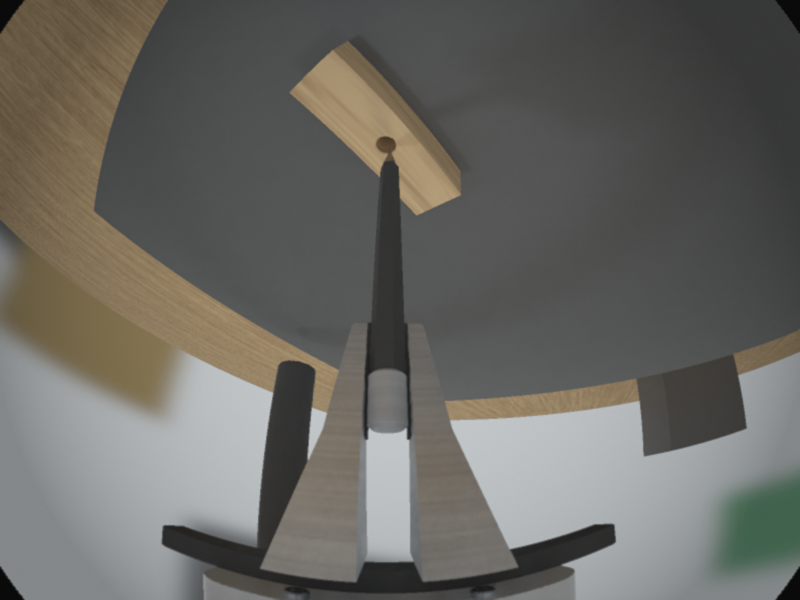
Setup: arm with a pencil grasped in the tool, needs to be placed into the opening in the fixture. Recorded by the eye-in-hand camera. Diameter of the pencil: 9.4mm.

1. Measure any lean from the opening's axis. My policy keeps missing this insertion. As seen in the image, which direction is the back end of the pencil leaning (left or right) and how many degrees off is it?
Right, 6 degrees

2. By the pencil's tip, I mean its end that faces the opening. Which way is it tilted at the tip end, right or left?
left

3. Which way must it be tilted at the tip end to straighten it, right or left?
right

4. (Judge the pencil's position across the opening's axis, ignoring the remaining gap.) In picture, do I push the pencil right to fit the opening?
No

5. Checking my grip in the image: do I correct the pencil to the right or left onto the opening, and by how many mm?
Left, 3 mm

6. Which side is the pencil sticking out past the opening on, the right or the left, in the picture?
right

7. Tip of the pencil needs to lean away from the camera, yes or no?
No

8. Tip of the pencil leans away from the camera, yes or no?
Yes
